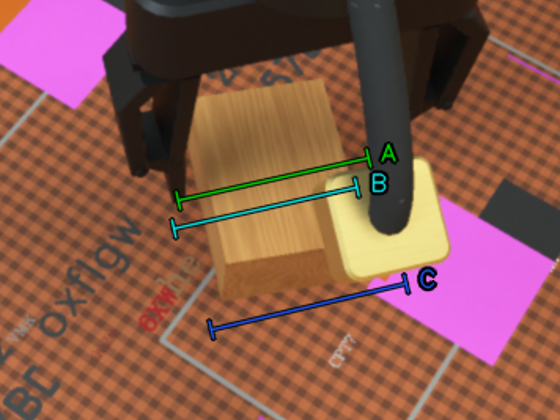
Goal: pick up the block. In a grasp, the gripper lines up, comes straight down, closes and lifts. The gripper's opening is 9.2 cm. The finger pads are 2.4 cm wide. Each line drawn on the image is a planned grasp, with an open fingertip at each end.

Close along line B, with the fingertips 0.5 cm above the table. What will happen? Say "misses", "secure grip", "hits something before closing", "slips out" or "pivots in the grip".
secure grip
